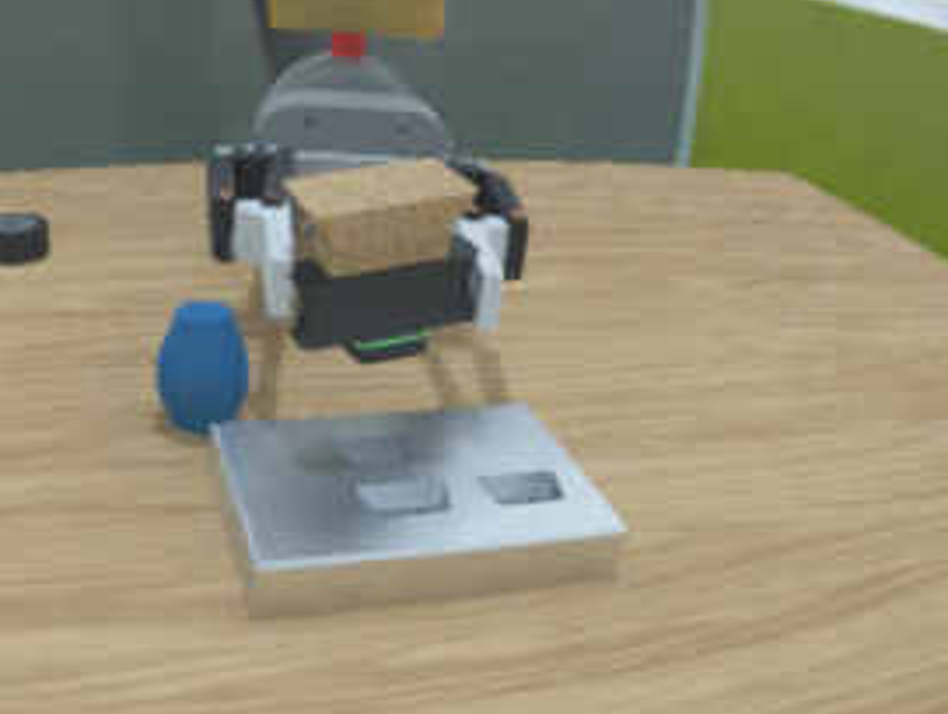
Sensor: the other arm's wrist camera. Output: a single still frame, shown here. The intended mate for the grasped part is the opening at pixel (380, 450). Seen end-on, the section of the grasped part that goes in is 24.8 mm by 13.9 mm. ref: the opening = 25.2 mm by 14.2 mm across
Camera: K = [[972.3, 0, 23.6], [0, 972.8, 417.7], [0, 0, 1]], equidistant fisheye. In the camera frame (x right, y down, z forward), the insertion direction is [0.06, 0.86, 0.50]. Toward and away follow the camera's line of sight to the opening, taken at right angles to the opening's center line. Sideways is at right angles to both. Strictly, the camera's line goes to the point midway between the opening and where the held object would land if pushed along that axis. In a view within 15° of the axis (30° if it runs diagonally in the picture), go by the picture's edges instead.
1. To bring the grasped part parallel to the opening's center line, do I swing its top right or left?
right
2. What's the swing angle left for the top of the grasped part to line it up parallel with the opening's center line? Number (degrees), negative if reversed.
-8
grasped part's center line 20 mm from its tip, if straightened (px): (394, 283)
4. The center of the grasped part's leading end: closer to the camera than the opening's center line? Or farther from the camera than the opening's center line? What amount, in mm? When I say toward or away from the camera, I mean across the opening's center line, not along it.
19.8 mm farther
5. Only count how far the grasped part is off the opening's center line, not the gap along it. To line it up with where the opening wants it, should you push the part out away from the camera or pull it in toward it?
Pull in
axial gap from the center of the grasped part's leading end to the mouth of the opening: 21.1 mm
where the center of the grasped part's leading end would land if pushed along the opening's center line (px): (378, 414)
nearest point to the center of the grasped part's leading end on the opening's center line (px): (389, 382)
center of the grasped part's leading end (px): (386, 349)
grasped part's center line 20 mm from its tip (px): (384, 284)
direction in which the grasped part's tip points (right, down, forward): [0.21, 0.84, 0.49]
